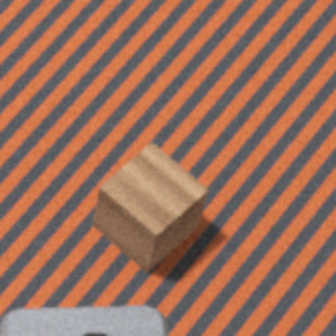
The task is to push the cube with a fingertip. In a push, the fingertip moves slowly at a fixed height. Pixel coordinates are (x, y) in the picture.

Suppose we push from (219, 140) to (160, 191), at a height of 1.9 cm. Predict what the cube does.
It slides along with almost no turn.
